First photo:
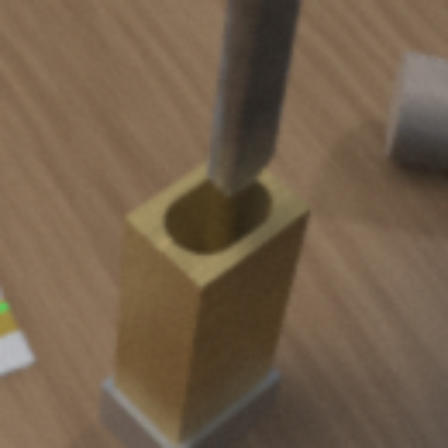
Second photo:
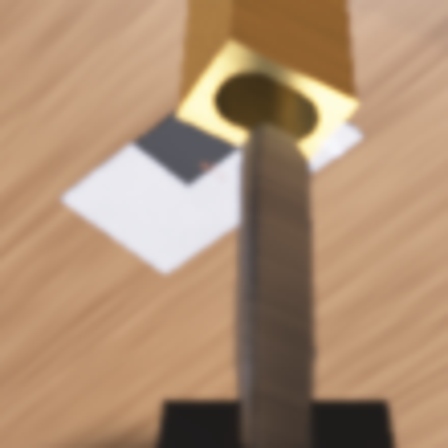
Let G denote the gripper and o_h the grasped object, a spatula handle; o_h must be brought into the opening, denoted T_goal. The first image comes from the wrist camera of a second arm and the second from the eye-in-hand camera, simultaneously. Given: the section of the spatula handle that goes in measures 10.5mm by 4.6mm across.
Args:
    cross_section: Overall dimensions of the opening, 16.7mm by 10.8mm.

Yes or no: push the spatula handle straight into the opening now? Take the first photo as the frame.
Yes. It's lined up and straight, so guide it straight in.

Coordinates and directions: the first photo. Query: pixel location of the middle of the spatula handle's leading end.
(238, 181)

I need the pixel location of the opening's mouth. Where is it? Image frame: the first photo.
(218, 212)

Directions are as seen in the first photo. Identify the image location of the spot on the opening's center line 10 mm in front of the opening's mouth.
(225, 164)

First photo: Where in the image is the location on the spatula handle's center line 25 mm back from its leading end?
(258, 43)

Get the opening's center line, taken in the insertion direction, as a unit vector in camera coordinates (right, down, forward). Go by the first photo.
[0.03, 0.54, 0.84]

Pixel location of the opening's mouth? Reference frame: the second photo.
(266, 109)

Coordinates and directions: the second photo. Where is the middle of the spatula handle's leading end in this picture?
(275, 136)

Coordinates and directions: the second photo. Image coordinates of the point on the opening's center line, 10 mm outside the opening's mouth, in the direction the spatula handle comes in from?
(266, 153)

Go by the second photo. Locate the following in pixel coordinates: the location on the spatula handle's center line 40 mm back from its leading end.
(275, 360)

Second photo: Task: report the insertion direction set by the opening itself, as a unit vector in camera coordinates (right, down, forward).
[0.00, -0.63, 0.77]

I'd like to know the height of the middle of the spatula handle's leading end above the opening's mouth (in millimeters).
8.7 mm

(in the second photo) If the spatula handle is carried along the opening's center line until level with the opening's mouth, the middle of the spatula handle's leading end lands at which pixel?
(275, 98)

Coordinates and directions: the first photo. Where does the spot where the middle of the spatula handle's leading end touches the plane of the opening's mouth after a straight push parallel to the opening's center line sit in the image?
(231, 222)

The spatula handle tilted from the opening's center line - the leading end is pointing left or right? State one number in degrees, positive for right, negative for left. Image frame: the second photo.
0
